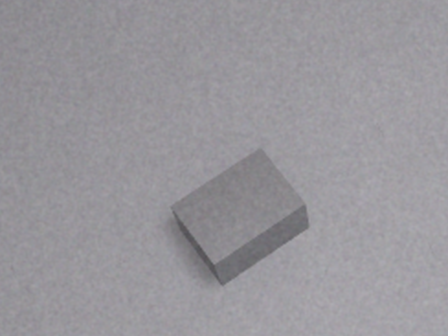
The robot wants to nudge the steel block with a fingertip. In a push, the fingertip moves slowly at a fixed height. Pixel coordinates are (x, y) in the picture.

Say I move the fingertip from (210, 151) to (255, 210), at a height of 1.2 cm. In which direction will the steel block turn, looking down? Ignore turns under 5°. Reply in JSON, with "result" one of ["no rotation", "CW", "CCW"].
{"result": "CW"}

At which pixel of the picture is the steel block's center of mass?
(241, 216)
